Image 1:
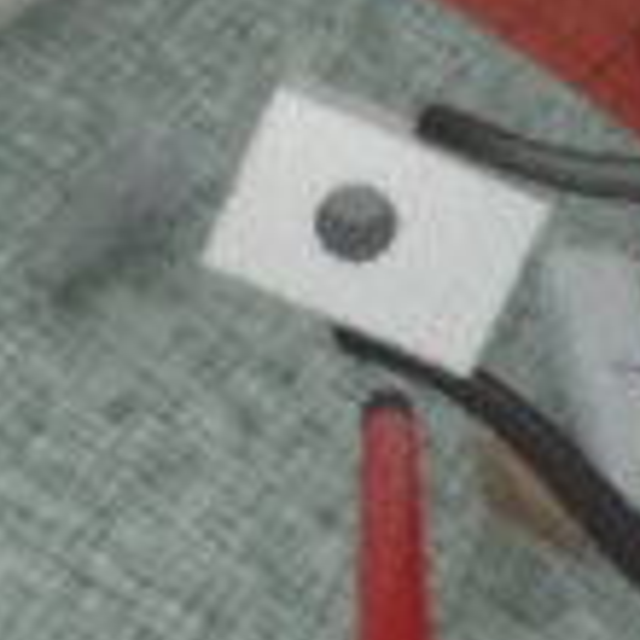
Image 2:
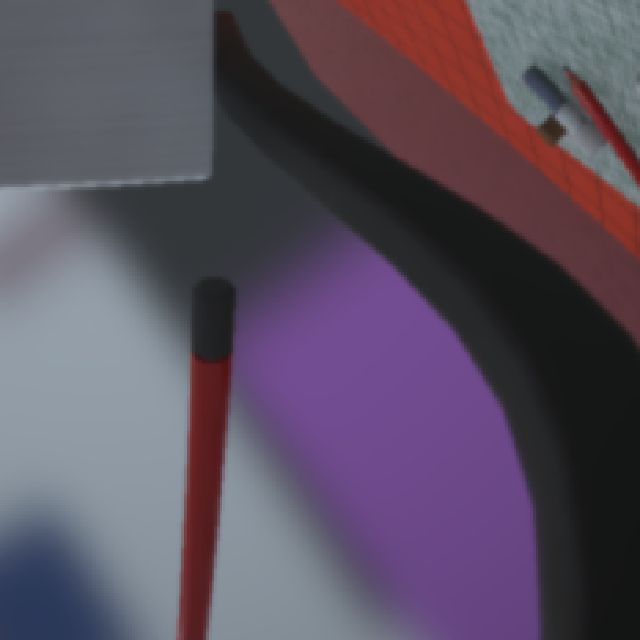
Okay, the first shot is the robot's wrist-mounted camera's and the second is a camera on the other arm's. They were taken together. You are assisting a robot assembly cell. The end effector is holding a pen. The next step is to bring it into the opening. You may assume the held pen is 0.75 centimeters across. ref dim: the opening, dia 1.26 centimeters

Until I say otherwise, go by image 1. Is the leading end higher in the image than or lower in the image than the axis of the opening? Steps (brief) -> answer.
Leading end at (387, 411), opening at (356, 223)
Gap along the axis ≈ 25.3 mm
Pushed straight in, it lands at (386, 369)
Its miss has a component of 146.4 px toward the bottom of the picture
Scale that way ≈ 6.34 px/mm
Offset = 146.4 / 6.34 = 23.1 mm
Answer: lower
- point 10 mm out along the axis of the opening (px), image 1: (355, 233)
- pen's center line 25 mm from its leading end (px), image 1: (388, 462)
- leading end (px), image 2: (214, 285)
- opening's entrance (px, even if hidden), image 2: (90, 123)
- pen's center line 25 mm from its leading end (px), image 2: (209, 397)
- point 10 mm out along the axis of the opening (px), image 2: (92, 177)
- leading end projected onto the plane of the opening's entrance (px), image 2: (218, 147)

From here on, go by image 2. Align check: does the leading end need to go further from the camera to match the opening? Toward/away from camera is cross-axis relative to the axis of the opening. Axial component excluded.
yes

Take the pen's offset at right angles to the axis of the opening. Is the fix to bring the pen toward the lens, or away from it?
Away from the lens, 11.2 mm.
